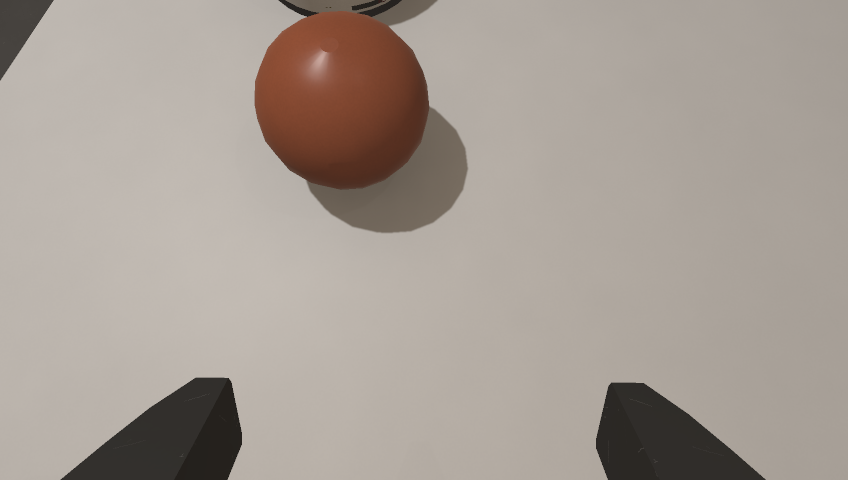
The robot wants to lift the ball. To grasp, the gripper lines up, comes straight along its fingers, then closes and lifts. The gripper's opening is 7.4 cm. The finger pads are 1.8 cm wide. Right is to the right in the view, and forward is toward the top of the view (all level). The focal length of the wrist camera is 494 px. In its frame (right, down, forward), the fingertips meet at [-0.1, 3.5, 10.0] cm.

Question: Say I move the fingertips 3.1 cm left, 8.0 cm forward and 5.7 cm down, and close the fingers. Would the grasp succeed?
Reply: No.
